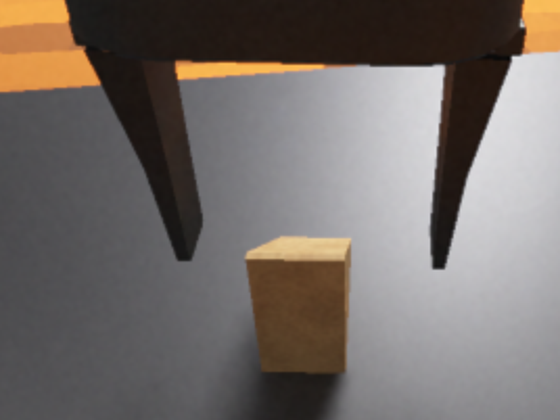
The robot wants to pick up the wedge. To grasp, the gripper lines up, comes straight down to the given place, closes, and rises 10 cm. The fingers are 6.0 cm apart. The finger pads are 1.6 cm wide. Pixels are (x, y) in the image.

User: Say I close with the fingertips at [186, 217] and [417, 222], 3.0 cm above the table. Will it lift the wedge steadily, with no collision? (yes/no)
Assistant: no
